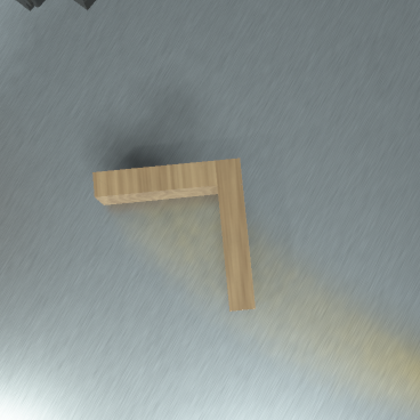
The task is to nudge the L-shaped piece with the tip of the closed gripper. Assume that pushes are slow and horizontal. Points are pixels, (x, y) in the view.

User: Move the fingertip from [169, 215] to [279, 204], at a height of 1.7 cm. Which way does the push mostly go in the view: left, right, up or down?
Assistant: right

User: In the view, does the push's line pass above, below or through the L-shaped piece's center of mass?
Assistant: Through it

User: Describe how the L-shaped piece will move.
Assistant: It slides along with almost no turn.
